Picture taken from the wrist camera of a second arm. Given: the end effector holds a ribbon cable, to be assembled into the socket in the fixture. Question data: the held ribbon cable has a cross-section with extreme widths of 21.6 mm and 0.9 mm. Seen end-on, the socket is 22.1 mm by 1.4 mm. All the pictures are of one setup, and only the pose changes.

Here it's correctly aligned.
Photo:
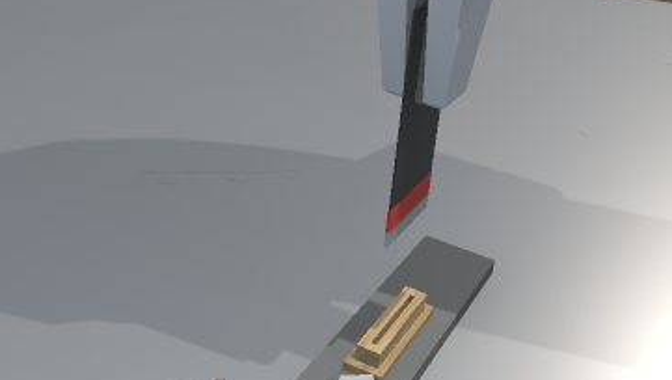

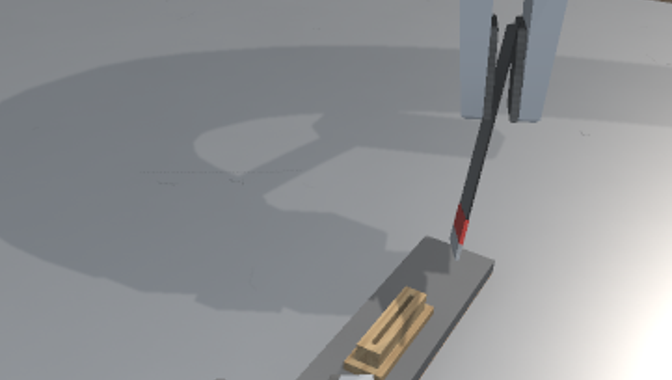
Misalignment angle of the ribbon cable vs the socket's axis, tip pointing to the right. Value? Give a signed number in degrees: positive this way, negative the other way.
-5.8
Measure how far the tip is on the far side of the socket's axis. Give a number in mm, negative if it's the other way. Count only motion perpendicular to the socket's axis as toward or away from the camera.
+1.3
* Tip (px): [453, 249]
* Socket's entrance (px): [393, 318]

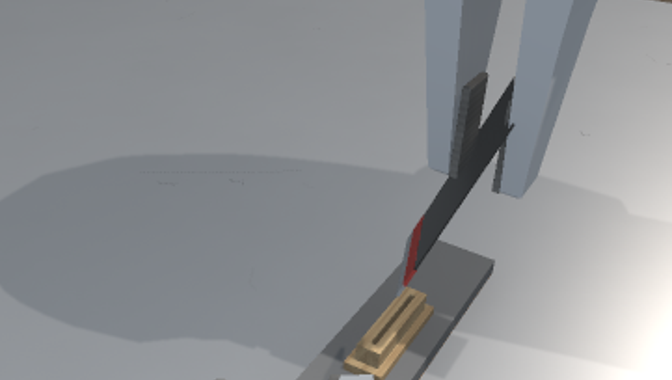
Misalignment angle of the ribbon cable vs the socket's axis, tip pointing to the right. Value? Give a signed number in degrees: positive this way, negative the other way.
-19.7
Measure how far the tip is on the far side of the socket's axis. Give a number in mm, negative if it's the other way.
+4.9
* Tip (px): [403, 266]
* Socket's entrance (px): [393, 318]

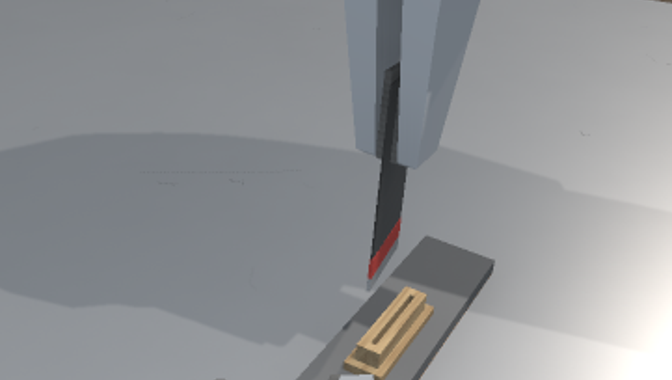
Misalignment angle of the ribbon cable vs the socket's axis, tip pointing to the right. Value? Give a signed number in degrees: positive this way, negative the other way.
0.0
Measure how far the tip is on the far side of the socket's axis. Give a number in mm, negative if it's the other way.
+10.0
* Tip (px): [382, 268]
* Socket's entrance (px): [393, 318]

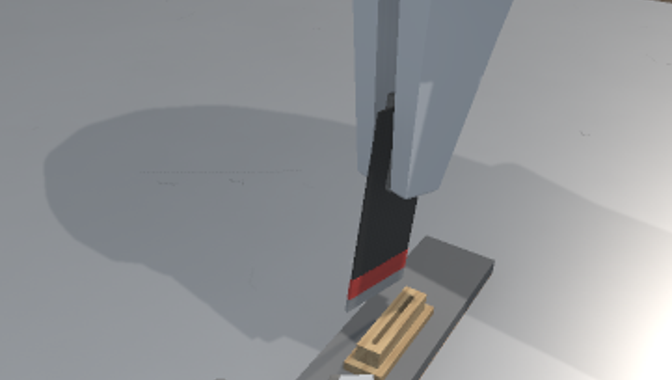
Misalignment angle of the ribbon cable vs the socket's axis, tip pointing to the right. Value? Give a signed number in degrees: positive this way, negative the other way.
-2.8
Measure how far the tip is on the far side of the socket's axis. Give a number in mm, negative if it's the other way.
+6.8
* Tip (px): [374, 293]
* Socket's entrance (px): [393, 318]

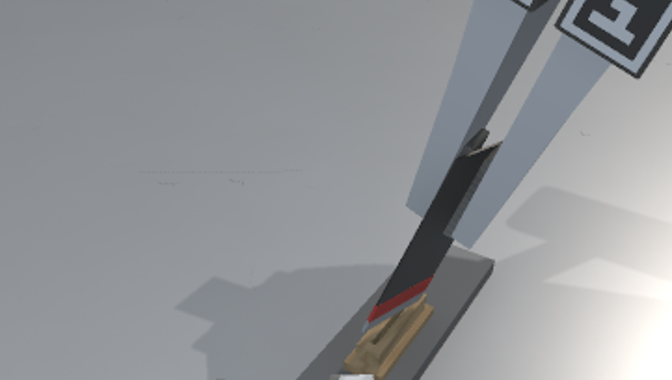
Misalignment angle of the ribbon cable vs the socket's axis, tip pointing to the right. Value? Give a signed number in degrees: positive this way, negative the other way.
-15.9
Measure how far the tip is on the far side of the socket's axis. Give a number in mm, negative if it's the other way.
-1.9
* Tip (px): [391, 314]
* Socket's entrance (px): [393, 318]

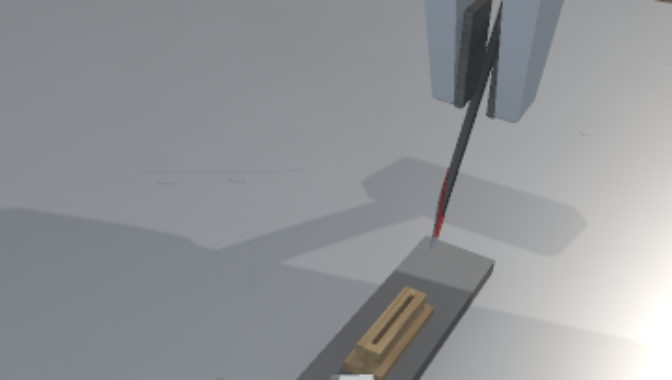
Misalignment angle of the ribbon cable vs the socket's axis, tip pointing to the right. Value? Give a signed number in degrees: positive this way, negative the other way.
-7.2
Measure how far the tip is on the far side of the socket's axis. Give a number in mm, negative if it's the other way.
+1.0
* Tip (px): [436, 224]
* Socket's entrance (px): [393, 318]

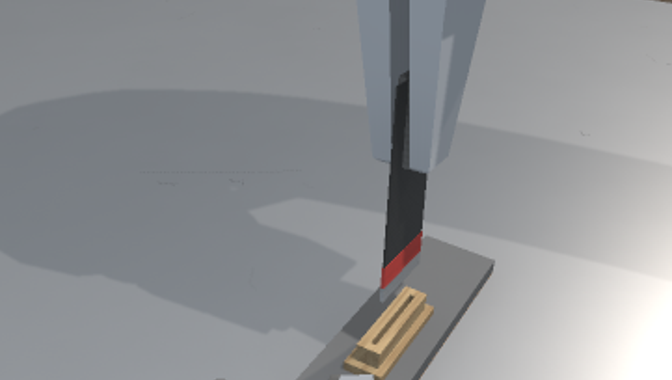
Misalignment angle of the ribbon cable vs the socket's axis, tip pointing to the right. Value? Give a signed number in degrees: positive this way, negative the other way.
+2.5
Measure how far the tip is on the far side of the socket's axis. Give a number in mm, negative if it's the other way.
+6.3
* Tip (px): [400, 281]
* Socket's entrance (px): [393, 318]
